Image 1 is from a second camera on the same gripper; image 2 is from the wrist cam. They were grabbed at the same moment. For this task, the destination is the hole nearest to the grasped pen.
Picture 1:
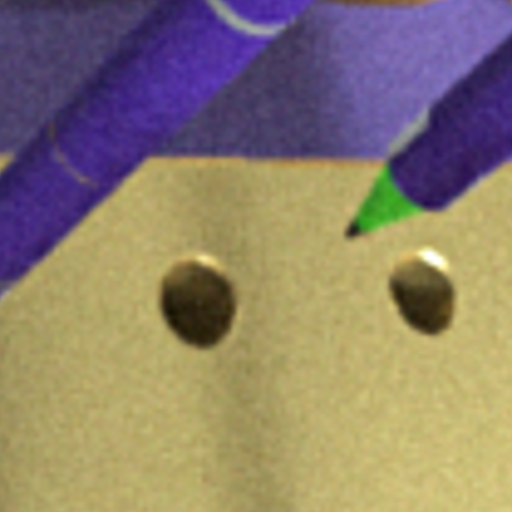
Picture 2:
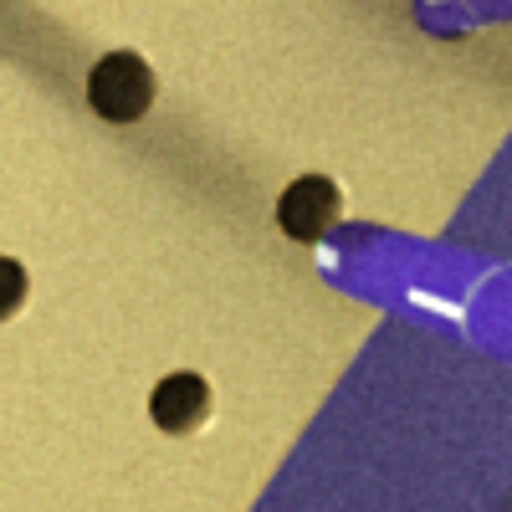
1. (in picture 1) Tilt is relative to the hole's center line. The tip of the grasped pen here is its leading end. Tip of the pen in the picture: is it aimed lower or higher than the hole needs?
lower
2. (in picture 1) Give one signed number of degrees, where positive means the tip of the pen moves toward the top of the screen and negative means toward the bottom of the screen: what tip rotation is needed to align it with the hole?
2
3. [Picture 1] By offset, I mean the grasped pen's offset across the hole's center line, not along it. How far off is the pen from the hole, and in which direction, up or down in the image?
4 mm down
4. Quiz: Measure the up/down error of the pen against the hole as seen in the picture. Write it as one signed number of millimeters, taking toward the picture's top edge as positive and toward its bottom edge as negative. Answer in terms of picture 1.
-4 mm
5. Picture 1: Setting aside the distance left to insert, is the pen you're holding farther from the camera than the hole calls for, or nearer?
Farther
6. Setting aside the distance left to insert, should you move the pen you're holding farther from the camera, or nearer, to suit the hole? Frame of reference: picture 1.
Nearer
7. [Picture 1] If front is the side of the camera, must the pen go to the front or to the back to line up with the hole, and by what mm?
To the front, 3 mm.
